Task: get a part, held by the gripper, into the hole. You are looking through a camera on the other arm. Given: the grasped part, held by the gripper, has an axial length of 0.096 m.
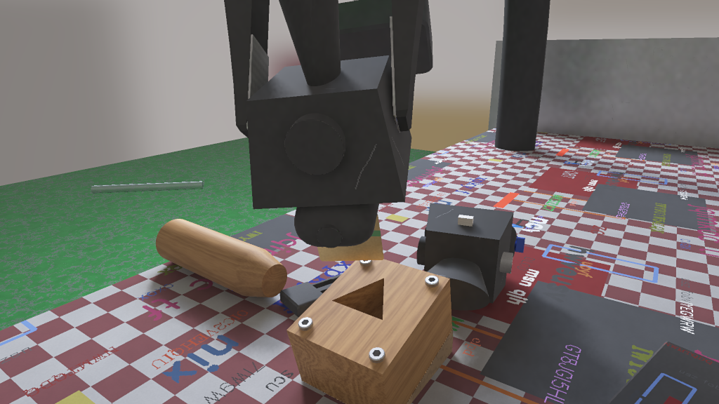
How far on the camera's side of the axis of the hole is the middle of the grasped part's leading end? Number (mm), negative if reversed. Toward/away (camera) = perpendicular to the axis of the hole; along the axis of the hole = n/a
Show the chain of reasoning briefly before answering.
Leading end at [354, 250], hole at [366, 298]
Gap along the axis ≈ 26.6 mm
Pushed straight in, it lands at [364, 302]
Its miss has a component of 3.7 px toward the camera
Scale that way ≈ 1.67 px/mm
Offset = 3.7 / 1.67 = 2.2 mm
Answer: +2.2
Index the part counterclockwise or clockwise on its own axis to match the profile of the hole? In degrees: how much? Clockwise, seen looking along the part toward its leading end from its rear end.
26° clockwise
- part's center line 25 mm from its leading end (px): [344, 192]
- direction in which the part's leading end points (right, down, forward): [0.14, 0.86, 0.49]
